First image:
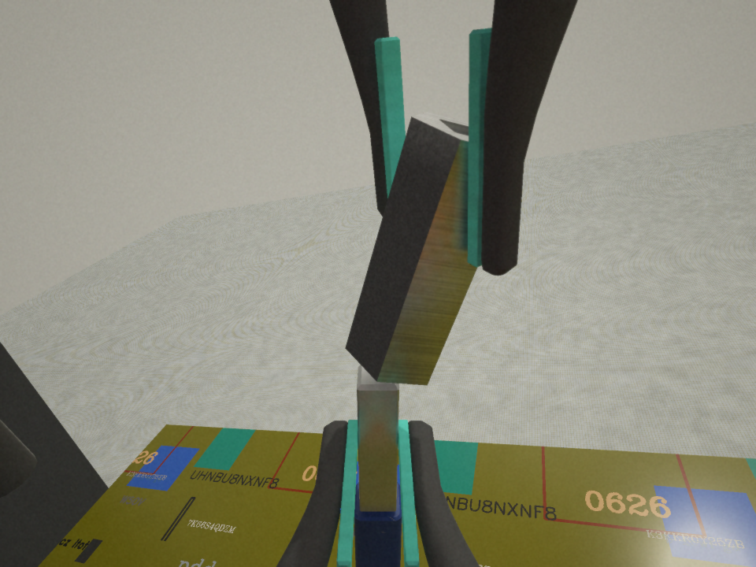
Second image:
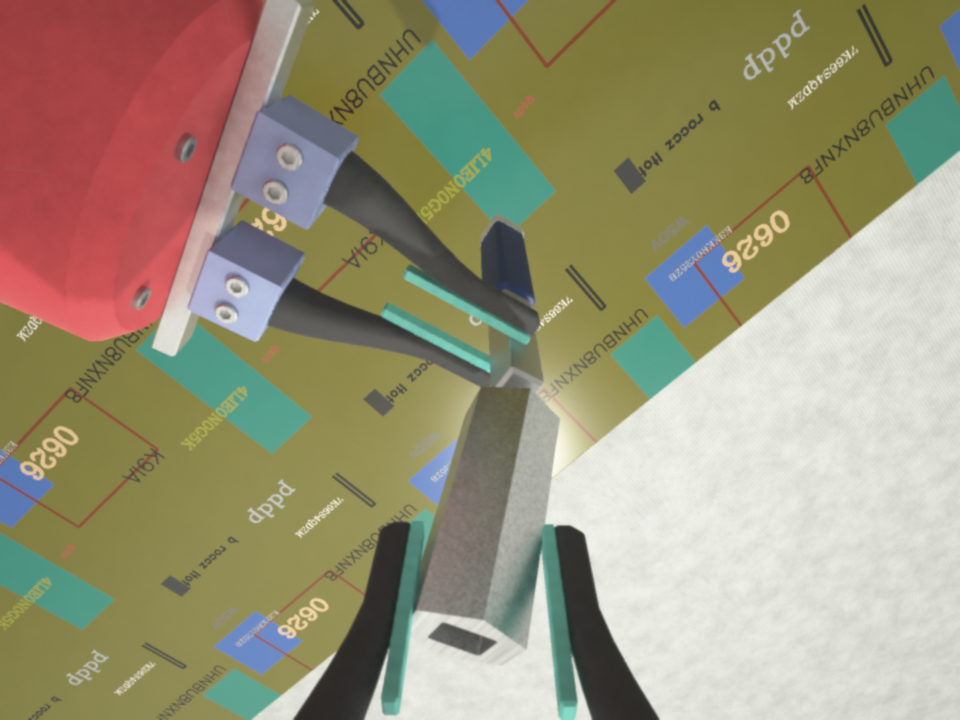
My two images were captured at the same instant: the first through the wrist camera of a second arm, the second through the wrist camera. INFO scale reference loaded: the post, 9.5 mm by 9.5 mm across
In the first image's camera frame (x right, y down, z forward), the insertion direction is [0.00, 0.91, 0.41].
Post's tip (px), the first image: [378, 373]
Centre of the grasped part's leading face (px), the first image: [393, 353]
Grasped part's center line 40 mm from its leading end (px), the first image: [452, 186]
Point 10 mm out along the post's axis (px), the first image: [378, 336]
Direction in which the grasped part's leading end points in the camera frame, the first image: [-0.25, 0.84, 0.49]
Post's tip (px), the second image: [517, 390]
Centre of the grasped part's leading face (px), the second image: [511, 415]
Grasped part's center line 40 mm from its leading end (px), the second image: [474, 583]
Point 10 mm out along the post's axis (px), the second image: [520, 418]
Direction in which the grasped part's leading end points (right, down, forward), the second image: [0.21, -0.69, 0.70]
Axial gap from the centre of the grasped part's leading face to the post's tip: 5.4 mm
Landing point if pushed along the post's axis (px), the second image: [510, 400]
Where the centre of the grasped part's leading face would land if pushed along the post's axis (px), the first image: [392, 373]
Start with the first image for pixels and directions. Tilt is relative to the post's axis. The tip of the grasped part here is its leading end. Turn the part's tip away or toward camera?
toward
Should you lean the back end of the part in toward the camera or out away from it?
away
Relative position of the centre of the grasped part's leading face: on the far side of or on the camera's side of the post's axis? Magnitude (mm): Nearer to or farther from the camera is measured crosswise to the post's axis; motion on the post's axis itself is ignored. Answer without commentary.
Far side, 0.2 mm
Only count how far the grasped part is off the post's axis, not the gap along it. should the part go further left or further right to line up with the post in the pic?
further left
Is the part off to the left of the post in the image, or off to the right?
It's off to the right.
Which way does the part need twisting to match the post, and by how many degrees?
Clockwise, 11°
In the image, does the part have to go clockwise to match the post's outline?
Yes.
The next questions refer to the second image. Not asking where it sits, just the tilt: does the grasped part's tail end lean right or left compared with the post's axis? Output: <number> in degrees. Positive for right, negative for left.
-14
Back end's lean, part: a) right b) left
b
